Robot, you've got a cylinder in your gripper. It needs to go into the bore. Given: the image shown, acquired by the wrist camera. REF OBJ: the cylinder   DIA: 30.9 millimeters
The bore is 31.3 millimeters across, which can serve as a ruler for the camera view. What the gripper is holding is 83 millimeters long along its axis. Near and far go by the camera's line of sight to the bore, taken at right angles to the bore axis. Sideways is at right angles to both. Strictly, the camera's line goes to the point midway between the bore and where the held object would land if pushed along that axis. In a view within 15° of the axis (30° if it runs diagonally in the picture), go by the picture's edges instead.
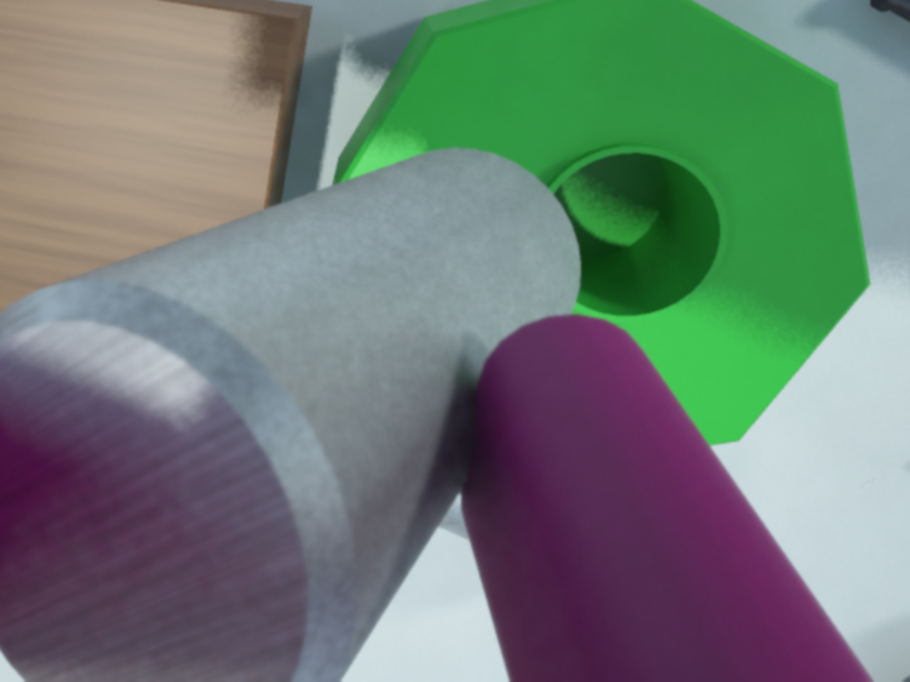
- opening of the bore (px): (628, 236)
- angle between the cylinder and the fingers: 30°
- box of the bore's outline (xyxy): [539, 152, 719, 316]
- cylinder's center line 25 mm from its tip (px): (405, 303)
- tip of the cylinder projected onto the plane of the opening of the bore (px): (442, 175)
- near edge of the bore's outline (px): (587, 164)
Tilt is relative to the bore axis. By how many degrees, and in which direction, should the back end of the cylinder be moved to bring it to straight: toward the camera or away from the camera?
15°, away from the camera
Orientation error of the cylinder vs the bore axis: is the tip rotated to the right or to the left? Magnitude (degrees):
right, 14°
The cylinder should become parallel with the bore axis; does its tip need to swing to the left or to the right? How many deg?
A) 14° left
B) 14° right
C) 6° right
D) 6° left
A
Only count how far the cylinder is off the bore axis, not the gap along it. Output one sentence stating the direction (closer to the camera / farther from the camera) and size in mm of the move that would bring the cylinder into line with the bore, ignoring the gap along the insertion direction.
Move it 26.5 mm farther from the camera.
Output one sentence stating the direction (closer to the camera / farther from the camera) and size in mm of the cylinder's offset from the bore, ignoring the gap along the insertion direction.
The cylinder is 26.5 mm closer to the camera.
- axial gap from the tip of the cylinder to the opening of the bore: 48.8 mm
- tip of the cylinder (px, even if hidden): (463, 258)
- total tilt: 20°
